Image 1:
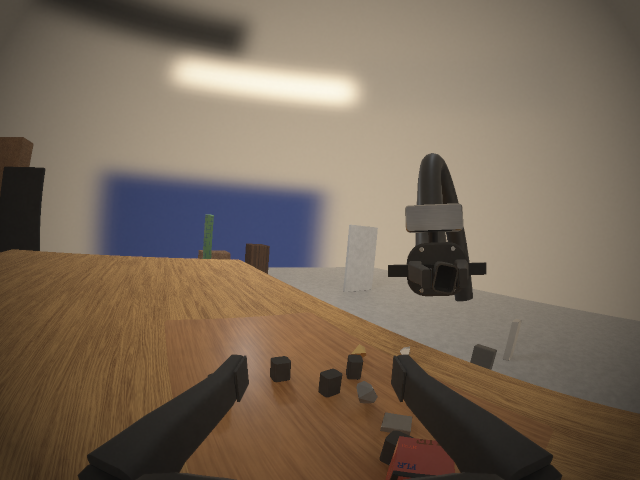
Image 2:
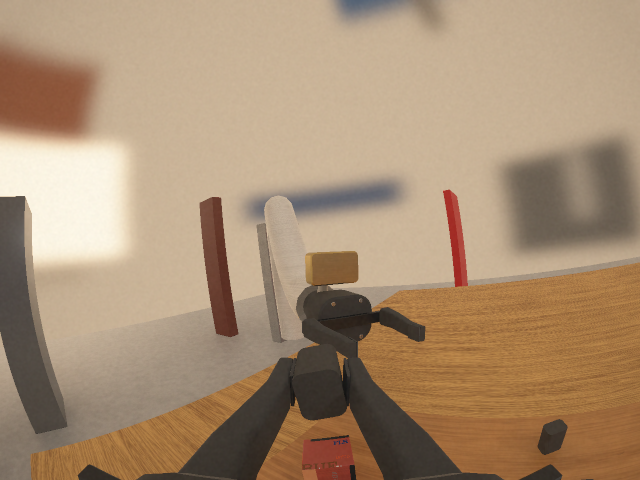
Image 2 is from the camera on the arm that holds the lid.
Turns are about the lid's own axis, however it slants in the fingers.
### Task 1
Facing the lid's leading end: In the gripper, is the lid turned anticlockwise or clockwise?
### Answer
clockwise
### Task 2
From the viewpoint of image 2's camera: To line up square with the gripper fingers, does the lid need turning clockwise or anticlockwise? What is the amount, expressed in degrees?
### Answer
12° clockwise
